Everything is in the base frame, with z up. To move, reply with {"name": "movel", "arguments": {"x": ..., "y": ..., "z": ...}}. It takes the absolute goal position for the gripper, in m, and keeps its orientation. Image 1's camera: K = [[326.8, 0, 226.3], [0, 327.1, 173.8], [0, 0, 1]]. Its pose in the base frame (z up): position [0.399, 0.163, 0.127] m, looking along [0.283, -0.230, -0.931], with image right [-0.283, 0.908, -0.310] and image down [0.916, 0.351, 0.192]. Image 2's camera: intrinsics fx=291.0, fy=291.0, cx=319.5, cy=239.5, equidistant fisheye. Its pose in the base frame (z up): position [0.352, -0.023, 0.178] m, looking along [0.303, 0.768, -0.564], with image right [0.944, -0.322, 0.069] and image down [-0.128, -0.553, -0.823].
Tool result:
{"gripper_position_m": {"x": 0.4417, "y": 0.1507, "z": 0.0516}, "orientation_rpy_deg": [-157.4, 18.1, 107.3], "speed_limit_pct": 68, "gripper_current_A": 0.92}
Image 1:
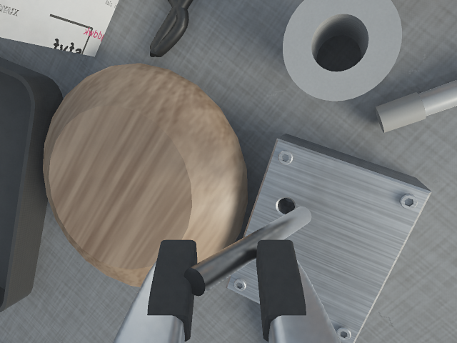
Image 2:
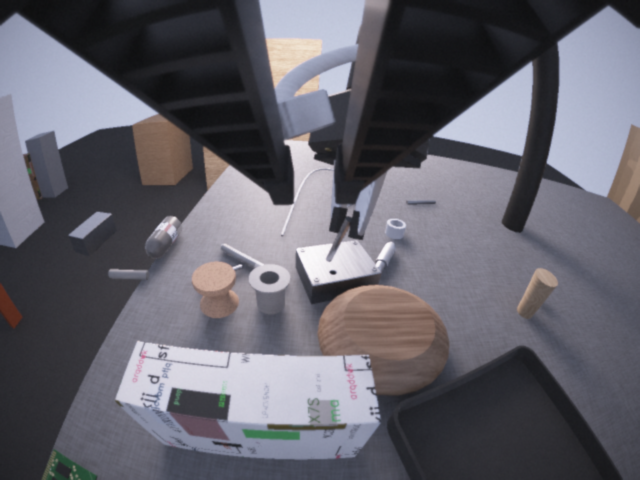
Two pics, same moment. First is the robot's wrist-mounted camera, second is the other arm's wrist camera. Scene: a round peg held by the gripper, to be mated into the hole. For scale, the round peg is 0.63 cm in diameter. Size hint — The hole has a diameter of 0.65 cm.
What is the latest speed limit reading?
68%
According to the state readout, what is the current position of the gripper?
{"x": 0.4417, "y": 0.1507, "z": 0.0516}
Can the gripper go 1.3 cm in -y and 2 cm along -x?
{"name": "movel", "arguments": {"x": 0.4217, "y": 0.1377, "z": 0.0516}}
